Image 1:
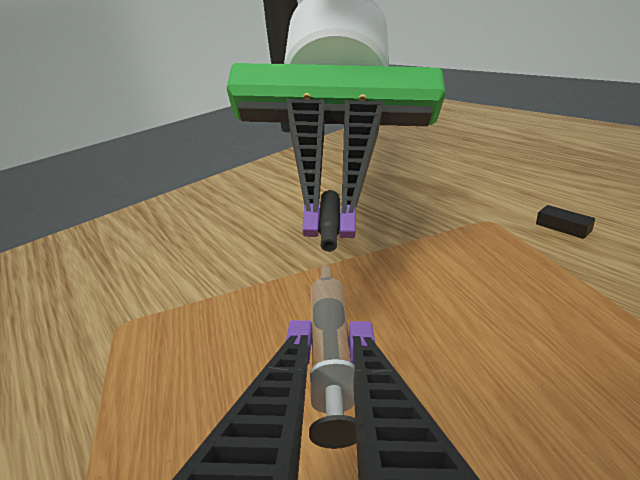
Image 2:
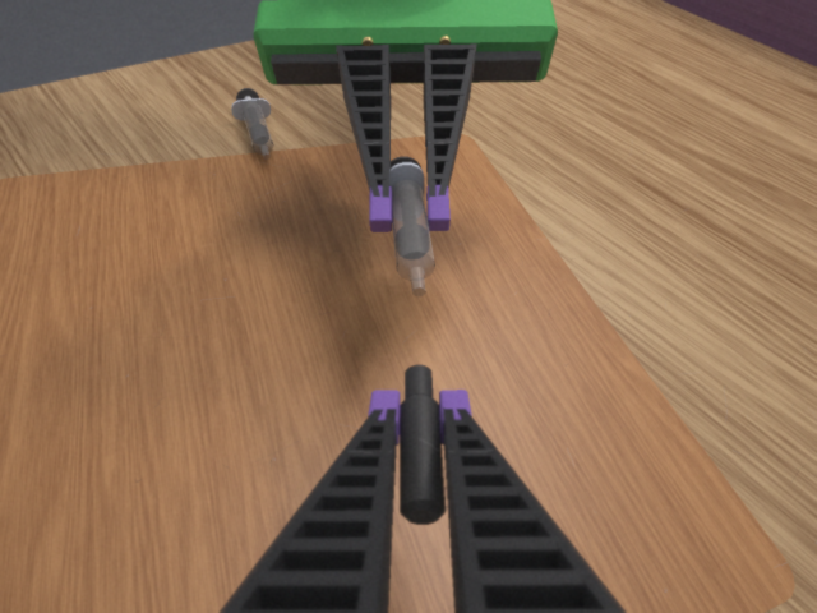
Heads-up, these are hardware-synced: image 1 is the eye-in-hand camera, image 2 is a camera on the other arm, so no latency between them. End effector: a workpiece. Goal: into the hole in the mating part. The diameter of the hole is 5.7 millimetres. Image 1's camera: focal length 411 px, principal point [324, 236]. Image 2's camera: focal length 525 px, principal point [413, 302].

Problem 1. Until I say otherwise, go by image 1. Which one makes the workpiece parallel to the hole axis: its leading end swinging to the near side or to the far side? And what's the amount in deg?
near side, 3°
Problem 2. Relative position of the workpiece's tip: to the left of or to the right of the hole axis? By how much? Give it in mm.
left, 1.1 mm
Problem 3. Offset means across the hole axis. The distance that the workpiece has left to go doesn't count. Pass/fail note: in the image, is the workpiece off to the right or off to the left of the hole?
Off to the left
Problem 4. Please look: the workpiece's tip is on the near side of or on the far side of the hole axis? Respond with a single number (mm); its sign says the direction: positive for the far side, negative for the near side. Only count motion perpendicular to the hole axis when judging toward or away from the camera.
-9.3
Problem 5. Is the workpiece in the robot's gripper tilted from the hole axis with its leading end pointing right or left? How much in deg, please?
left, 4°
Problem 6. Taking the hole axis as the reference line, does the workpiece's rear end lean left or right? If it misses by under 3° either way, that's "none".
right
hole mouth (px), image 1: [328, 245]
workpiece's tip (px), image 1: [325, 269]
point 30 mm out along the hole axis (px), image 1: [327, 287]
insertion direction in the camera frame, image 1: [0.03, -0.63, 0.78]
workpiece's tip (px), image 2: [419, 292]
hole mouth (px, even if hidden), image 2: [418, 373]
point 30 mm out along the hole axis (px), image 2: [416, 307]
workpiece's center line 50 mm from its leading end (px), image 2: [407, 207]
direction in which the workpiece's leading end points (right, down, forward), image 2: [0.08, 0.70, -0.71]
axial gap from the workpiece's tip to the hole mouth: 27.6 mm
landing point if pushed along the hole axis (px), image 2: [421, 353]
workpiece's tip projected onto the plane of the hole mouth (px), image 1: [327, 231]
